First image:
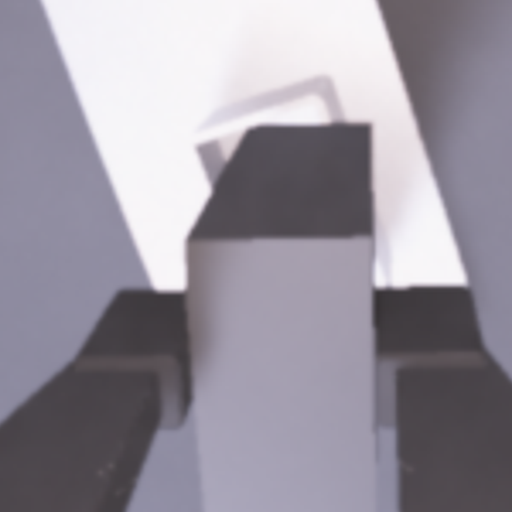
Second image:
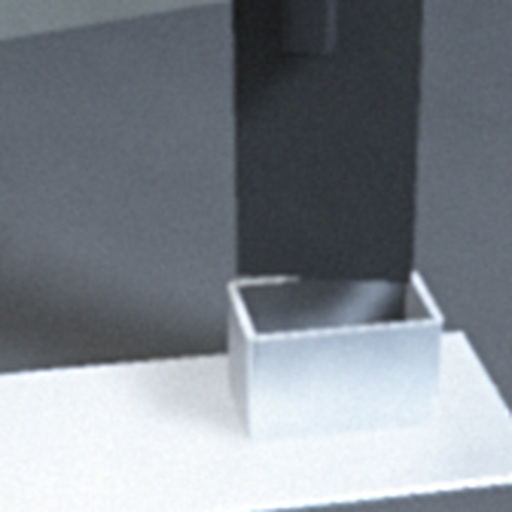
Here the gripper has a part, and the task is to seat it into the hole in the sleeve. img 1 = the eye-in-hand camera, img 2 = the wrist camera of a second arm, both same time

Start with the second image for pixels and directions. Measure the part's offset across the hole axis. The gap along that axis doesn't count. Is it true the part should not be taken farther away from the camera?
Yes
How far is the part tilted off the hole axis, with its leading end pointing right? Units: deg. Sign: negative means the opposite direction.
+1
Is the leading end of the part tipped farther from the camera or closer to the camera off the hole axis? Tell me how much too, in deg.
2° closer
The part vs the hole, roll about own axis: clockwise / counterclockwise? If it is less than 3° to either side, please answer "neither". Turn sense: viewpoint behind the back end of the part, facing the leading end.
Clockwise
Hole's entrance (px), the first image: (288, 224)
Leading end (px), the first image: (313, 227)
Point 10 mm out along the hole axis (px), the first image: (281, 244)
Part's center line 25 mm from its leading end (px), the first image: (303, 282)
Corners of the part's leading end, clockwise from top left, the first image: (248, 123), (373, 121), (376, 326), (258, 327)
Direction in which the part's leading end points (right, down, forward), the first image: [0.00, -0.37, 0.93]
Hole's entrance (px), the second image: (333, 302)
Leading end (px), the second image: (328, 258)
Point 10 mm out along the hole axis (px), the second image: (335, 252)
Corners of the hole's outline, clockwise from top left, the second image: (234, 285), (407, 270), (435, 319), (255, 336)
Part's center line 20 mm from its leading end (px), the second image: (329, 154)
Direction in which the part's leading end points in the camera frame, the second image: [-0.03, 0.86, 0.52]
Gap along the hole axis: 0.65 cm
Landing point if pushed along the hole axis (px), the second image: (327, 290)
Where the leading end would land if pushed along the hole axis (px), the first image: (317, 215)
